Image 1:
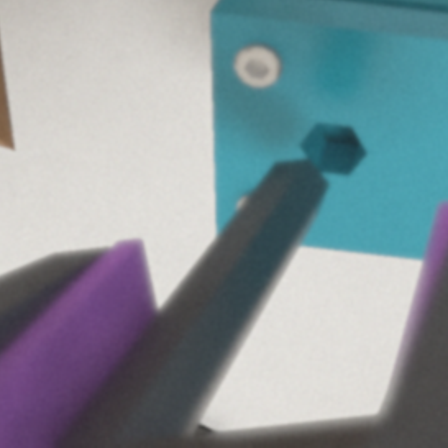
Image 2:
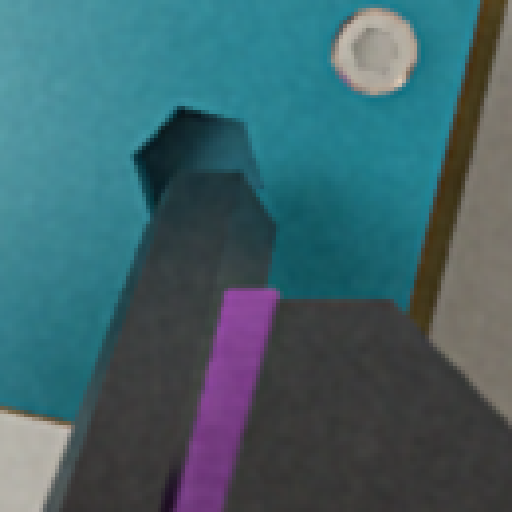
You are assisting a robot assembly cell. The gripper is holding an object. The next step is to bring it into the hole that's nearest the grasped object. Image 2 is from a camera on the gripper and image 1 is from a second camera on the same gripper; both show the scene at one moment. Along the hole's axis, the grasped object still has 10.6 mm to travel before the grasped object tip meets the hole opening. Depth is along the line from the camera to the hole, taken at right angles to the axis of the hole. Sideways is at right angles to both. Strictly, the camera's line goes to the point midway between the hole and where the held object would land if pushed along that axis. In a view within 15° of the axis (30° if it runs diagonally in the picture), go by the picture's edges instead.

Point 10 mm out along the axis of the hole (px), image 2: (189, 177)
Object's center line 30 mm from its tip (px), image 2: (143, 475)
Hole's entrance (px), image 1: (333, 149)
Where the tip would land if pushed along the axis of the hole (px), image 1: (318, 132)
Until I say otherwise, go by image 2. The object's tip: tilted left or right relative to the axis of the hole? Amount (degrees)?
Right, 2.9°
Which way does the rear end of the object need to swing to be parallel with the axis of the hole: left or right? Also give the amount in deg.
Right, 2.9°
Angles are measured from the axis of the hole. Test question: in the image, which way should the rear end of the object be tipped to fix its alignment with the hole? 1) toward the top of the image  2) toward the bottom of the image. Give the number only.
1
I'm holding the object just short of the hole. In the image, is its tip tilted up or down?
Up
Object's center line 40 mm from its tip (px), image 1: (168, 379)
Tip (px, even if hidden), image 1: (297, 186)
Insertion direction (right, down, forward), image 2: [-0.03, 0.06, 1.00]
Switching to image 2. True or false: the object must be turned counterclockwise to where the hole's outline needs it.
False
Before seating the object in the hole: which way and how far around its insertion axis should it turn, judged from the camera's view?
clockwise 14.6°
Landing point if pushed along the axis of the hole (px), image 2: (218, 213)
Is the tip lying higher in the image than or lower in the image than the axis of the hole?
Lower
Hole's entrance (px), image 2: (197, 171)
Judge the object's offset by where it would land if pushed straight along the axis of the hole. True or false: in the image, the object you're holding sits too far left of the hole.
False
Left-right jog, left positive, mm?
1 mm
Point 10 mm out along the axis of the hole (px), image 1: (315, 200)
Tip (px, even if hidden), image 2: (211, 224)
